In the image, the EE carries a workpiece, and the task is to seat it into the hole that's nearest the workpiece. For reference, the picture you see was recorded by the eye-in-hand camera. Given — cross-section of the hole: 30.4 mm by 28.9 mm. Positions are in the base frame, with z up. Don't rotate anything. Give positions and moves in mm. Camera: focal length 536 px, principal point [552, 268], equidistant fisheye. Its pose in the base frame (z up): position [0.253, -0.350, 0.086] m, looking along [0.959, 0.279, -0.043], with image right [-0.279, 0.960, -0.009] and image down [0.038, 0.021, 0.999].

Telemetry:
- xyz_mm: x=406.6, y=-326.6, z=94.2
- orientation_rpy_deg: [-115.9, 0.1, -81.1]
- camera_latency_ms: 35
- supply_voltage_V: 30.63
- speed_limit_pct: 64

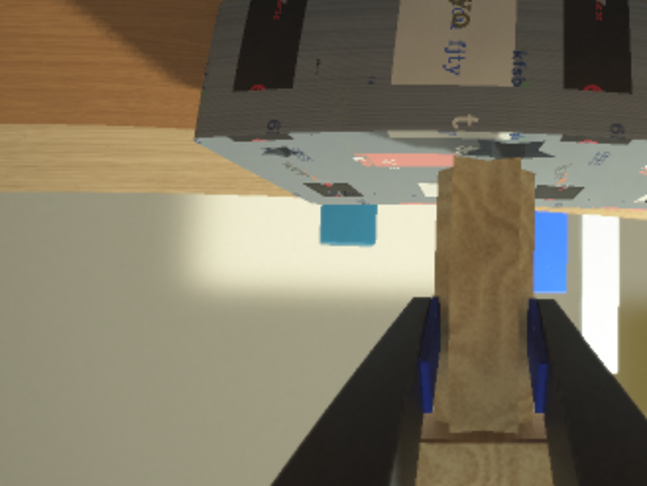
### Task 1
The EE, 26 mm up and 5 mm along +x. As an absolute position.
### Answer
x=411.6, y=-326.6, z=120.2
